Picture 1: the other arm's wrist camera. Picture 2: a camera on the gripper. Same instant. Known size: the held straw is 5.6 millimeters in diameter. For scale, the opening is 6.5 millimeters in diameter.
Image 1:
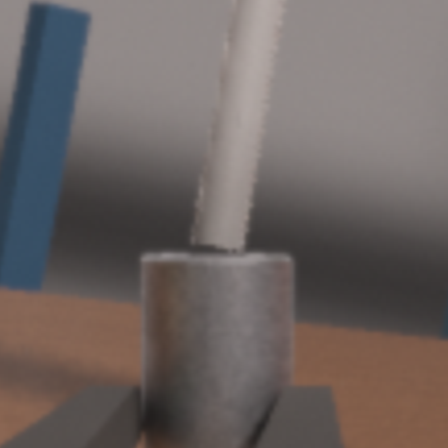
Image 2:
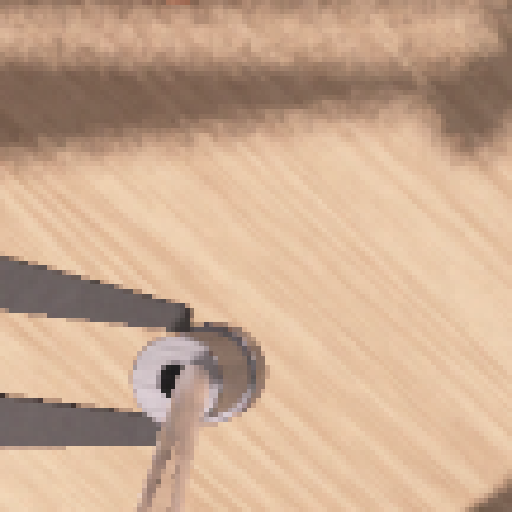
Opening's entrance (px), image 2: (176, 381)
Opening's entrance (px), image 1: (216, 255)
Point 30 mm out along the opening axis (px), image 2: (140, 389)
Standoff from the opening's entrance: 0.7 mm
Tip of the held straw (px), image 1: (216, 248)

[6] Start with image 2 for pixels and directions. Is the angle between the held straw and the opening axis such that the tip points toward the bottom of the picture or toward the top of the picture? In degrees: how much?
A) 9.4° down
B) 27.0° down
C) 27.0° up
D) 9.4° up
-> D

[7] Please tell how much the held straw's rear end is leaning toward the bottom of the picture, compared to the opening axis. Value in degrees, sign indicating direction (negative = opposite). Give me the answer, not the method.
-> 9.4
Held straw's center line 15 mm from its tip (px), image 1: (239, 114)
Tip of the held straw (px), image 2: (194, 380)
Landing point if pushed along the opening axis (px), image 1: (216, 254)
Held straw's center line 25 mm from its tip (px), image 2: (185, 413)
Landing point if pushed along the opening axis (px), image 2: (194, 380)

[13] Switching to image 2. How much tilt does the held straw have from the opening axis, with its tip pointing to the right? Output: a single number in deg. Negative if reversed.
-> -6.7

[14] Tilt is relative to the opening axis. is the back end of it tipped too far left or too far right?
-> right

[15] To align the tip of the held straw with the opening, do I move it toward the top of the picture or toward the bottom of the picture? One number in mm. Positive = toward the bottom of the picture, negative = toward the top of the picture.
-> 0.2
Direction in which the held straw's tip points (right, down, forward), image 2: [-0.08, -0.34, 0.94]
